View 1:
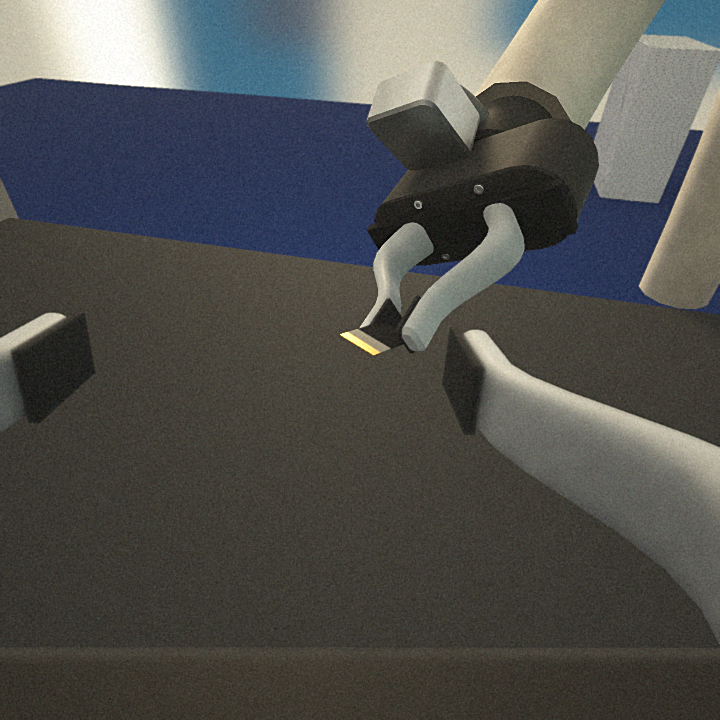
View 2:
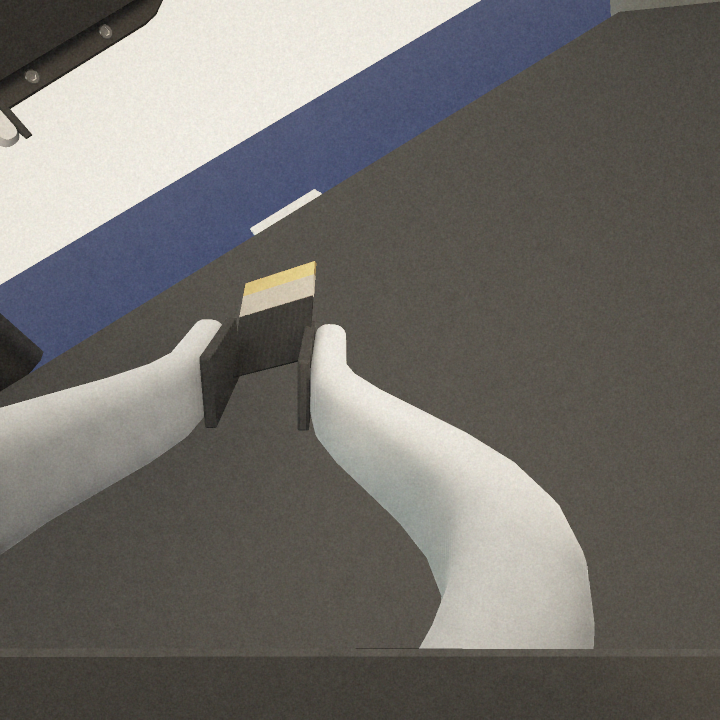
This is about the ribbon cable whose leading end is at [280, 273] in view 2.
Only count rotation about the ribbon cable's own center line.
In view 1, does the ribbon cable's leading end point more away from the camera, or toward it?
Toward
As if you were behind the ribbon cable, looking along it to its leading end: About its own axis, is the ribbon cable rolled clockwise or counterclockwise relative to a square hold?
Counterclockwise
